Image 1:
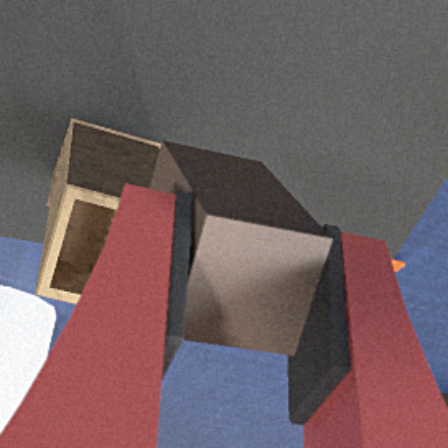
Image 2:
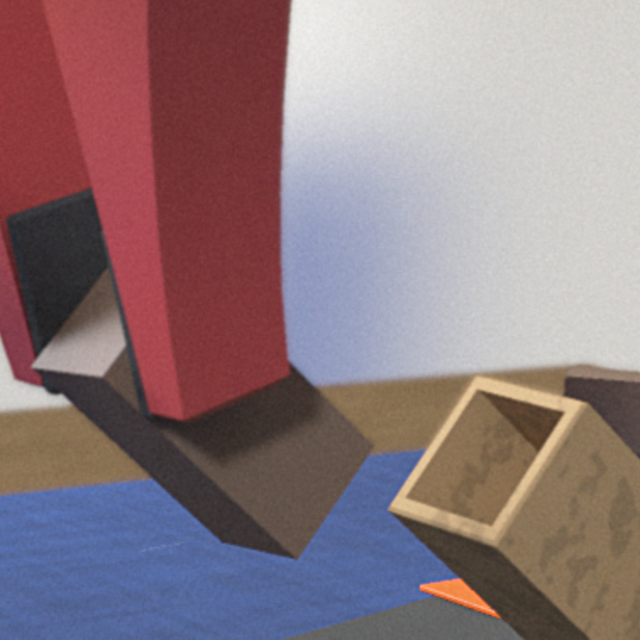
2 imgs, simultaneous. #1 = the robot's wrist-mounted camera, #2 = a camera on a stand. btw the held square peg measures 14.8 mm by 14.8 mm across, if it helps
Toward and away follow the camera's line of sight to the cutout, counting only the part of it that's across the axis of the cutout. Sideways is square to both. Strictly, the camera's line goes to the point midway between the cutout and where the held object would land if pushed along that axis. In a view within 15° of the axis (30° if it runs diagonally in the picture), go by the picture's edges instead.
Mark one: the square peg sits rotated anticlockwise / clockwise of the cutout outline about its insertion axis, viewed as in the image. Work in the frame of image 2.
anticlockwise
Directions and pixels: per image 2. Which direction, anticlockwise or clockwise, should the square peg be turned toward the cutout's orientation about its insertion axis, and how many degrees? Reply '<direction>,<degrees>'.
clockwise,3
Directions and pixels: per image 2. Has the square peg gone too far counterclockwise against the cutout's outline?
Yes
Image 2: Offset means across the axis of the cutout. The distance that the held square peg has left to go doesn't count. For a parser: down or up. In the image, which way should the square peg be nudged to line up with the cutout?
up
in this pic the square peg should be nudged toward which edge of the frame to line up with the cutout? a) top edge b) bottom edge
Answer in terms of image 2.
a
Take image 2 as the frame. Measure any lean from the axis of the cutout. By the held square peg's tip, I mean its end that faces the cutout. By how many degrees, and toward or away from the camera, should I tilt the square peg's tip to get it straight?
6 degrees, away from the camera.
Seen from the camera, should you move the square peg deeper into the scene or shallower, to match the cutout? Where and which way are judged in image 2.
Shallower
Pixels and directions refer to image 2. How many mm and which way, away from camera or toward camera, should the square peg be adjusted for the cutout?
4.1 mm toward the camera.
